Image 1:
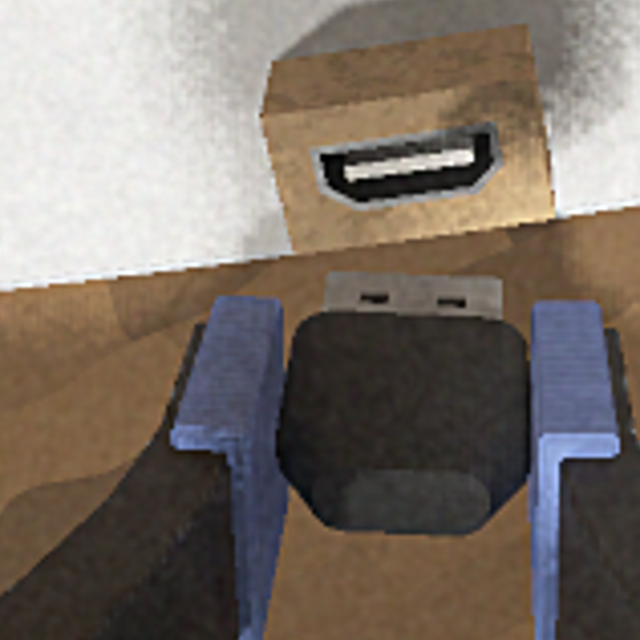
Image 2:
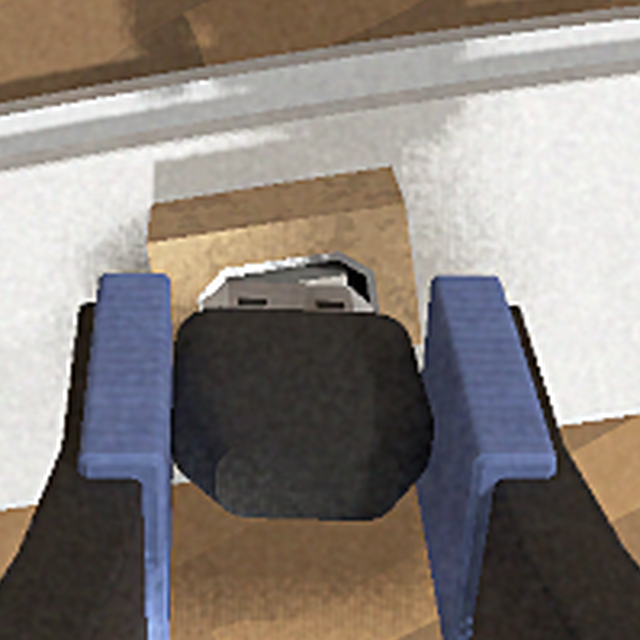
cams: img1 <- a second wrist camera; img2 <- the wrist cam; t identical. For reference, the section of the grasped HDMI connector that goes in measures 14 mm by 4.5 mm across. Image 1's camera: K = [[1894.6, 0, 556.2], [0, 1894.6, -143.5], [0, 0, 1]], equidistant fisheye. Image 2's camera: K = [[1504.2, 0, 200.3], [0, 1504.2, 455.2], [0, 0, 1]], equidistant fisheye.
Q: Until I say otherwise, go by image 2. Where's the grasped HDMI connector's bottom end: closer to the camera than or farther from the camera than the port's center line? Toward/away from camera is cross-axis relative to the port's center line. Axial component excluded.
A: Closer

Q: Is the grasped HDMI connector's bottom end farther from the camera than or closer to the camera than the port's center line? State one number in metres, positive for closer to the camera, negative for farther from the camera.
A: 0.004

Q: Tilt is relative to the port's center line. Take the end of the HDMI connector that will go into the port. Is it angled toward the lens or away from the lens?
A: Toward the lens

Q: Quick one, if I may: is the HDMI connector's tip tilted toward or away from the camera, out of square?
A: Toward

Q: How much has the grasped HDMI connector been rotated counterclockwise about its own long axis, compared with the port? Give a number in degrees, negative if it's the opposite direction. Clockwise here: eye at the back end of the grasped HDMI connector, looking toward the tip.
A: -12

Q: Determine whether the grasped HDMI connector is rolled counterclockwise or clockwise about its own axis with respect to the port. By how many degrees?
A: 12 degrees clockwise

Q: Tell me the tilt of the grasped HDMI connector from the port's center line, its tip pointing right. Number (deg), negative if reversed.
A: 0
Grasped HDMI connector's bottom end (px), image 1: [414, 297]
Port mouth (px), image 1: [409, 169]
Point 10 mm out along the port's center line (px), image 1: [405, 227]
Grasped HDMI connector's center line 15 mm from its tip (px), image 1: [407, 399]
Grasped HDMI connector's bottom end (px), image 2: [286, 307]
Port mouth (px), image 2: [287, 294]
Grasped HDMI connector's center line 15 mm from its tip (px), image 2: [297, 392]
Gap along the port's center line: 0.014 m
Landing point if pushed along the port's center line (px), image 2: [279, 248]
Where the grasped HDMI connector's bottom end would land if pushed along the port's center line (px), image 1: [418, 213]

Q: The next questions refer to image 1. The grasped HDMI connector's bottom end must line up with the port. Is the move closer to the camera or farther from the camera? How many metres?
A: 0.004 m closer

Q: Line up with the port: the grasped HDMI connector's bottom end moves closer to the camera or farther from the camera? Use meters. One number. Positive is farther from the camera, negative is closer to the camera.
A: -0.004
